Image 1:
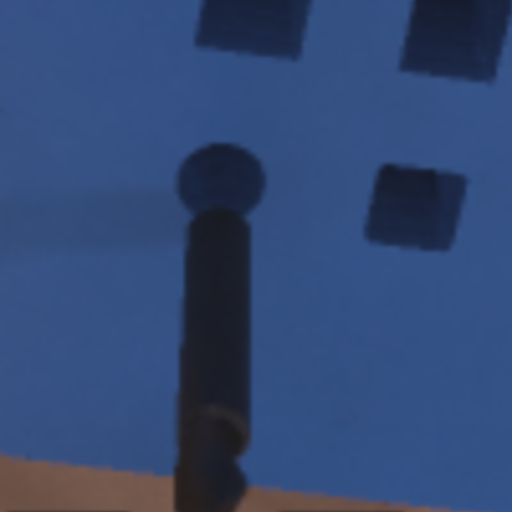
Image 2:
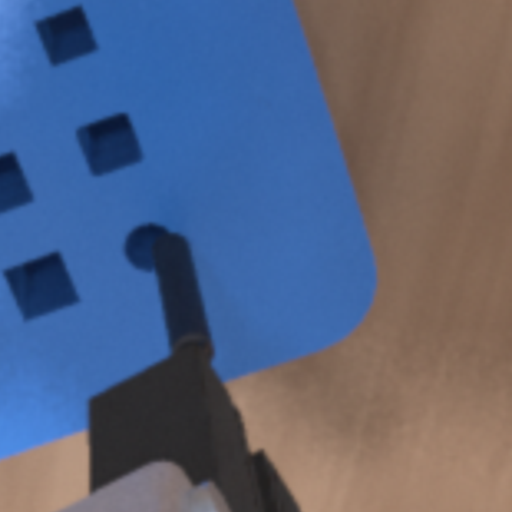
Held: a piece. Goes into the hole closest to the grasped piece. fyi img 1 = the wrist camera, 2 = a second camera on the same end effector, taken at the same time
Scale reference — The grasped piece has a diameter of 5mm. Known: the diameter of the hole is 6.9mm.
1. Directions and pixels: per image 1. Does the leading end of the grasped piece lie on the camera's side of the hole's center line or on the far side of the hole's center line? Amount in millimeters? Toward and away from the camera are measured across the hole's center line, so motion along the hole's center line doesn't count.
2.7 mm to the far side
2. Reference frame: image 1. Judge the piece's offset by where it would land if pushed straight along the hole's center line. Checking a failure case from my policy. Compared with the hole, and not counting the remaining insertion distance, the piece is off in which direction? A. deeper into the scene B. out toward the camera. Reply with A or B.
A
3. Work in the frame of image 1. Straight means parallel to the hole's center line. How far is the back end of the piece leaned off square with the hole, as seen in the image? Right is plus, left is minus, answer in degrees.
-3.0°
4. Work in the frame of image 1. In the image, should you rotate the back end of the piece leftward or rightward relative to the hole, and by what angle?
Rightward, 3.0°
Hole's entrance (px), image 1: (221, 182)
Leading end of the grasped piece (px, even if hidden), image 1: (219, 232)
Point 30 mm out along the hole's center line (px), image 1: (238, 409)
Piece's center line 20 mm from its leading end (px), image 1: (214, 381)
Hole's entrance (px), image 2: (150, 247)
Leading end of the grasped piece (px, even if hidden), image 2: (170, 248)
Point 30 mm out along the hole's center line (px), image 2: (165, 355)
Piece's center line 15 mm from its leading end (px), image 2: (182, 304)
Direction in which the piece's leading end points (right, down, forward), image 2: [-0.08, -0.58, 0.81]
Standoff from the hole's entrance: 2.9 mm
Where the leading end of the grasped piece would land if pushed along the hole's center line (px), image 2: (169, 239)
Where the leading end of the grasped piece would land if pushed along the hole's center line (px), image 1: (217, 213)
